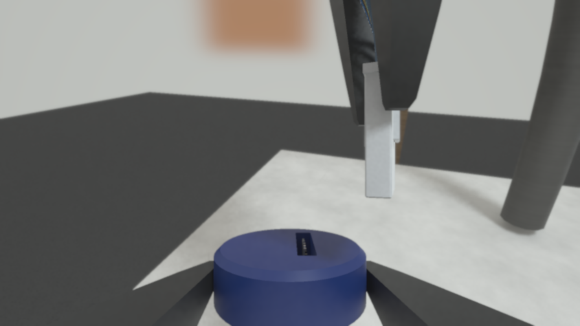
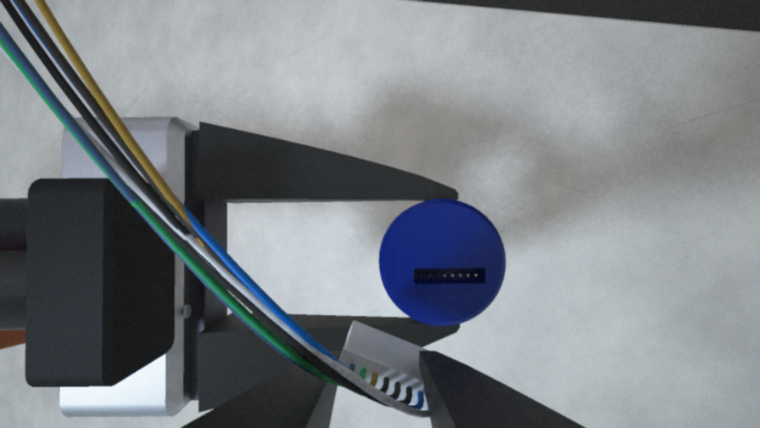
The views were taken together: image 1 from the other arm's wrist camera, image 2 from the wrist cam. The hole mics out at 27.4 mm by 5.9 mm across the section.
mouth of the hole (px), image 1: [304, 242]
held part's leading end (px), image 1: [382, 192]
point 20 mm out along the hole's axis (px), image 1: [304, 184]
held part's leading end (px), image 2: [388, 343]
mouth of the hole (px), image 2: [449, 276]
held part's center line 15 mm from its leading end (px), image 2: [390, 360]
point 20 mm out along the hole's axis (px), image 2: [461, 285]
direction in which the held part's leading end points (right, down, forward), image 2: [0.00, 0.02, 1.00]
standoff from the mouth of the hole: 19.8 mm
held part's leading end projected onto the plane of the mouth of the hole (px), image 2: [387, 325]
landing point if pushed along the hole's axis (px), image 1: [382, 269]
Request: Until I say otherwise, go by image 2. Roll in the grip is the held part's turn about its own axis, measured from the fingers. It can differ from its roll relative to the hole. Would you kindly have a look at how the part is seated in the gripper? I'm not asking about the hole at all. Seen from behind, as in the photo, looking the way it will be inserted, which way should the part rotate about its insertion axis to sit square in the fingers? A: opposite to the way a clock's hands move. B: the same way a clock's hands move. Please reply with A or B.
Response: A
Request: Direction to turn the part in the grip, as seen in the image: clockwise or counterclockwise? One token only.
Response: counterclockwise
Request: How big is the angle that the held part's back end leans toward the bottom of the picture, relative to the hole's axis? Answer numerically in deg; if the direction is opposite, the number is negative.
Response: 0.0
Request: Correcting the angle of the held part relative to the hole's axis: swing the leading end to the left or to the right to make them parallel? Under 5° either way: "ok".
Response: ok
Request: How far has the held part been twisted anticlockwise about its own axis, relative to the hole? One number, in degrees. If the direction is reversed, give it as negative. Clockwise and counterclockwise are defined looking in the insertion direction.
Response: -22.1
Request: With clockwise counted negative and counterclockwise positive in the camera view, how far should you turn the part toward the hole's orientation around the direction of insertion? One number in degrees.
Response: +22.1°
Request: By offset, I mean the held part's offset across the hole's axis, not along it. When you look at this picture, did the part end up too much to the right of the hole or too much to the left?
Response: left
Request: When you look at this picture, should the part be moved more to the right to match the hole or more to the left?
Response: right
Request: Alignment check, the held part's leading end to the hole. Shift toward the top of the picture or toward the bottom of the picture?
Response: up
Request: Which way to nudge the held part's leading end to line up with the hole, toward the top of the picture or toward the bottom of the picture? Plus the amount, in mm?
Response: 18.8 mm up
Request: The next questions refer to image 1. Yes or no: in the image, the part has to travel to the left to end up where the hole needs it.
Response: Yes
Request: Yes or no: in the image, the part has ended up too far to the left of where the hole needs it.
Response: No
